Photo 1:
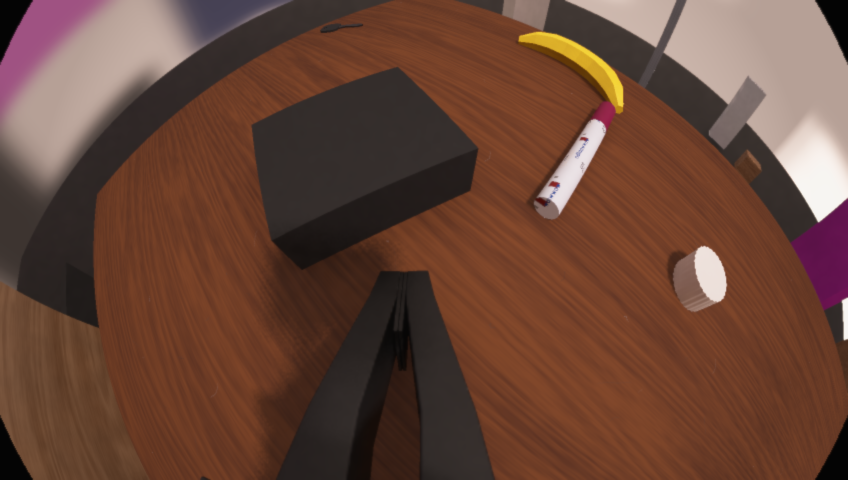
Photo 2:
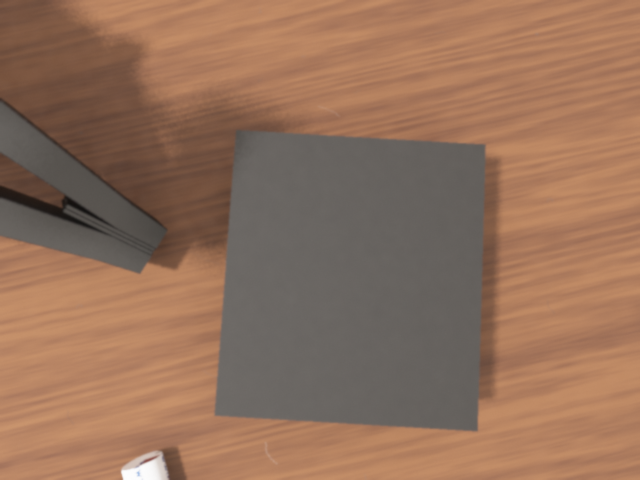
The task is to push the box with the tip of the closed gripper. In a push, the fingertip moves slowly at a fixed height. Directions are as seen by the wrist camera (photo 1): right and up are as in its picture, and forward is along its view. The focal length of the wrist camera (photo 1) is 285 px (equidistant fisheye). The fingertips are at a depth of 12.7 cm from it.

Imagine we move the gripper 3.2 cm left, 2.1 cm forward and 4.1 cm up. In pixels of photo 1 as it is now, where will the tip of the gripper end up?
(348, 206)

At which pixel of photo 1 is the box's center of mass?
(352, 151)

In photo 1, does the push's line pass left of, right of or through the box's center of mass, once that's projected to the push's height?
Left of it

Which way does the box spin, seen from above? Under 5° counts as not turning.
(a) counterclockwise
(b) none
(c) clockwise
c
